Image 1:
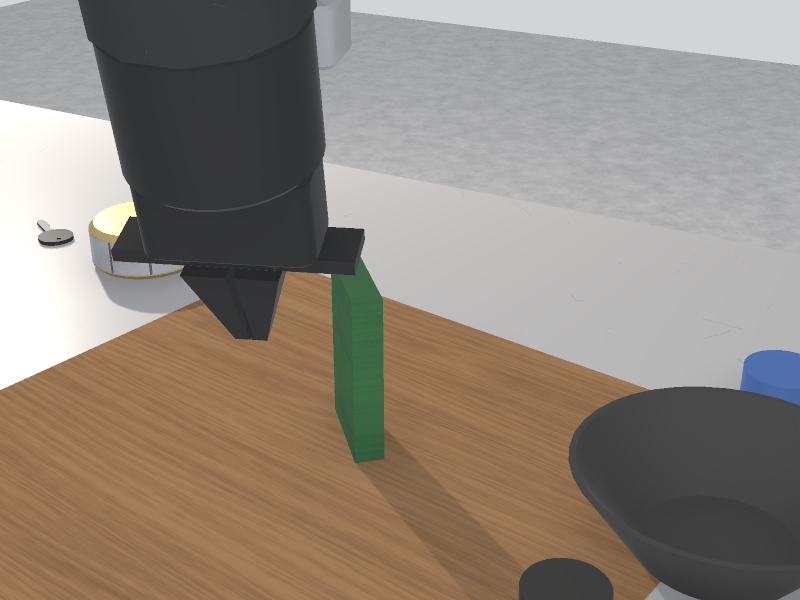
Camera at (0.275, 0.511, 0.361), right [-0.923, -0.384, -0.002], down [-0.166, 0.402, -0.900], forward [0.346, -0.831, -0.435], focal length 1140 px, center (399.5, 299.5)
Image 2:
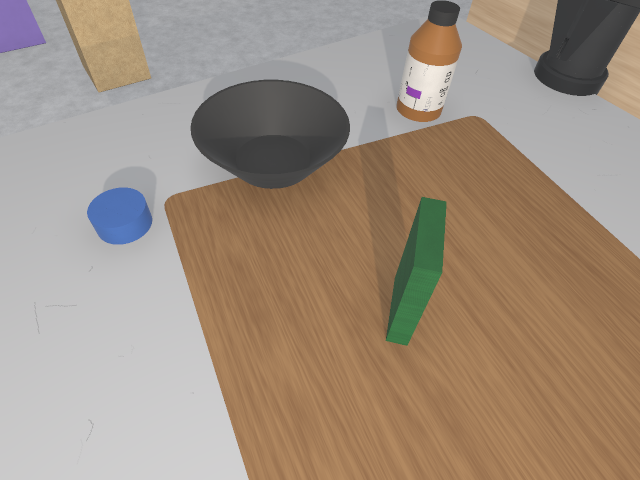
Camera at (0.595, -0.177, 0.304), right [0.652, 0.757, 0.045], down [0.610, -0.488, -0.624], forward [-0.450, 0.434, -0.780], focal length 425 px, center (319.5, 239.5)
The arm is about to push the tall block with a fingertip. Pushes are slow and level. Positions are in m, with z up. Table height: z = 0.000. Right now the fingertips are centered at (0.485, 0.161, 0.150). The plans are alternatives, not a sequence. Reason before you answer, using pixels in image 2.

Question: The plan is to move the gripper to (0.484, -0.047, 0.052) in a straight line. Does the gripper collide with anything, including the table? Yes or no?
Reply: Path of the gripper's tip: (557, 58) to (341, 276)
Height above the table: 0.150 m to 0.052 m
After 0.156 m, a finger hits the tall block at (429, 198).
Answer: Yes

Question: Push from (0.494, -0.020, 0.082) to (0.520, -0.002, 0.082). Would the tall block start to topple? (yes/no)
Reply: Center of mass: (414, 276)
Path: (383, 241) to (431, 251)
The push is 0.082 m up, and the edge of the base is 0.009 m past the center of mass.
Tipping takes table friction over about 0.1, and most tables have more.
Answer: yes

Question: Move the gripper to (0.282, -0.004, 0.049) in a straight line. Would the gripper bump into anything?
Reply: Path of the gripper's tip: (557, 58) to (233, 121)
Height above the table: 0.150 m to 0.049 m
Nothing is in the way.
Answer: No
